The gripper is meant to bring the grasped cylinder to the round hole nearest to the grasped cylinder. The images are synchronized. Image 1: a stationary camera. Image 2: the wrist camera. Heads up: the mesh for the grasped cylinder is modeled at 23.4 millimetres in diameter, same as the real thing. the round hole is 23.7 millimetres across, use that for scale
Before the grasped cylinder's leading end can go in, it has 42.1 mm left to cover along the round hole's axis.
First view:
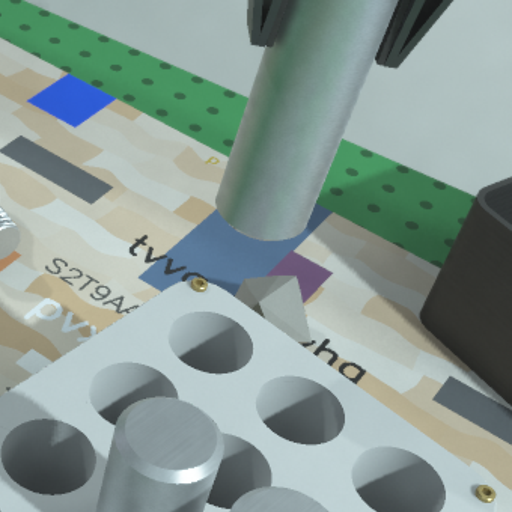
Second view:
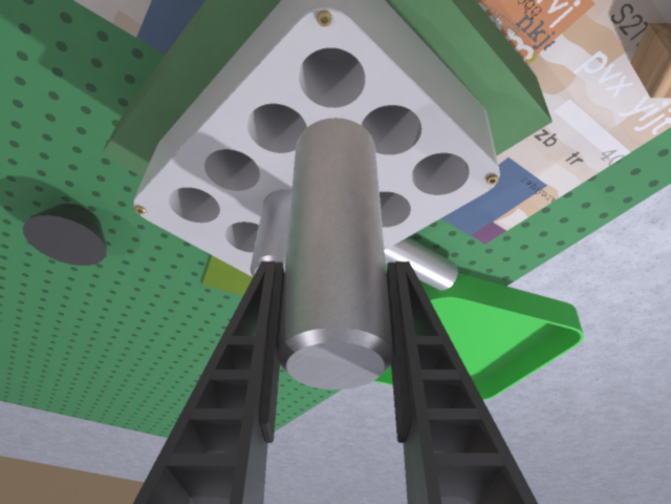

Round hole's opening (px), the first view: [210, 341]
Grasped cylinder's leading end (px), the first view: [259, 216]
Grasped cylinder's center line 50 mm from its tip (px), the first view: [325, 36]
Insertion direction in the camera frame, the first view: [-0.09, 0.67, 0.73]
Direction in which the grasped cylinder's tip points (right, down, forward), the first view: [-0.15, 0.70, 0.70]
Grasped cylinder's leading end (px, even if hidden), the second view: [335, 148]
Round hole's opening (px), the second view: [332, 79]
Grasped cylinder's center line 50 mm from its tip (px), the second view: [335, 283]
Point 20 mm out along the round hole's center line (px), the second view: [328, 113]
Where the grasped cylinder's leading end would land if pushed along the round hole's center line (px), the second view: [342, 69]
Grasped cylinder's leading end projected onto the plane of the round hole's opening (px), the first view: [222, 332]

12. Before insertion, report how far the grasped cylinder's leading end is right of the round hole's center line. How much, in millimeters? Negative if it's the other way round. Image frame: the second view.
+3.2

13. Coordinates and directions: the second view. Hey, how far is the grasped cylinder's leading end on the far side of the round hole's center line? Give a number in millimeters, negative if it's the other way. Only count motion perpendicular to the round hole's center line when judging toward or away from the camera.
-4.3

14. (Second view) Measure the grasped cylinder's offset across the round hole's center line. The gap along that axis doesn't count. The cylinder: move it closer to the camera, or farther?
Farther

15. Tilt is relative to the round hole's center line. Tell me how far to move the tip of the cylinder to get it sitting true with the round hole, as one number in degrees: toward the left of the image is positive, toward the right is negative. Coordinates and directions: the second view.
-3°

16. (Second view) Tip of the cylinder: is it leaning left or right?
Left.

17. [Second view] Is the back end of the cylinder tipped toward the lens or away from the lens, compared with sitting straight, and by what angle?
Toward the lens, 3°

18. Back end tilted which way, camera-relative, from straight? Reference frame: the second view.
Toward the camera.
